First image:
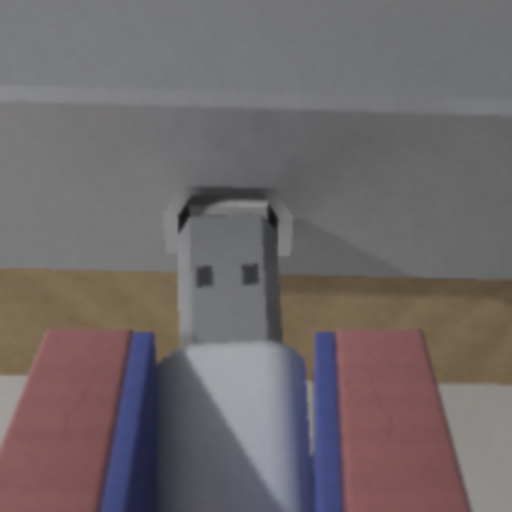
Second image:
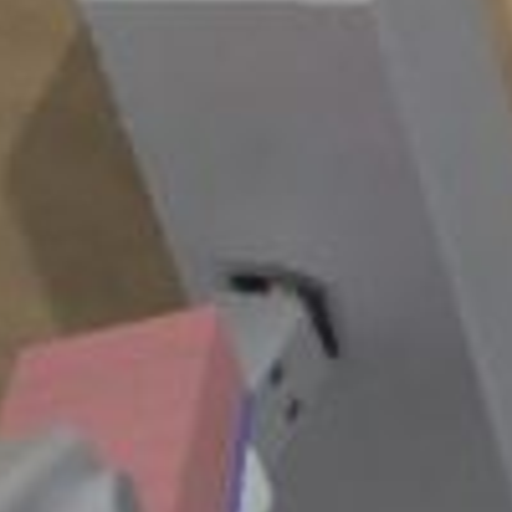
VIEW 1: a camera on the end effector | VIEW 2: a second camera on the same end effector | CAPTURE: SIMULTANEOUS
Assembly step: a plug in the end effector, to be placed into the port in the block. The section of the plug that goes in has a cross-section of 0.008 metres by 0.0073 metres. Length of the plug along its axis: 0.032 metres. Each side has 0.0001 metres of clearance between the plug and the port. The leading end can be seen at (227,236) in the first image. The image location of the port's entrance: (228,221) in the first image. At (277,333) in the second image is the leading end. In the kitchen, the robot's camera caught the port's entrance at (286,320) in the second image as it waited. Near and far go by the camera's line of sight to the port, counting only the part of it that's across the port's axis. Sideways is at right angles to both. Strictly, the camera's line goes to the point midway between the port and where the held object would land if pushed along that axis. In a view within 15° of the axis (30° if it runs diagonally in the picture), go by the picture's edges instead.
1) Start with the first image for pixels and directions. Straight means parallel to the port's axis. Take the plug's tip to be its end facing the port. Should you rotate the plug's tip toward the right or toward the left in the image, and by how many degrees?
Toward the right, 3°

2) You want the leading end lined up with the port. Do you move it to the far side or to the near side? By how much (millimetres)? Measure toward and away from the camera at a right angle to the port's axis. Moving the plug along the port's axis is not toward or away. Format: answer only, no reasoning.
0.0 mm

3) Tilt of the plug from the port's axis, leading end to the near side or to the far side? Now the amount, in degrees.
near side, 2°

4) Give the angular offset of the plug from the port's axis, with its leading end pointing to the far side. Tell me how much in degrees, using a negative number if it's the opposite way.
-2

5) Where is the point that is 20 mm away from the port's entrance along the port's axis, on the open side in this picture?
(220,448)

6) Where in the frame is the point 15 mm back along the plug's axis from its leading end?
(233,406)

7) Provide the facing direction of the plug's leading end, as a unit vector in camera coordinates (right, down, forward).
[-0.06, -0.88, 0.48]

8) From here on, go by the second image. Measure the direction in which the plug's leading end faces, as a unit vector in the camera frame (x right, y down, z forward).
[0.39, -0.57, 0.72]

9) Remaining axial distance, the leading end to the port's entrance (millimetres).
1.4 mm

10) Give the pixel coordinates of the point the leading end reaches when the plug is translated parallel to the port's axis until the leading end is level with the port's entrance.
(286,320)

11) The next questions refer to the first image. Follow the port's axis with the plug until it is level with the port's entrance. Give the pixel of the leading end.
(228,222)
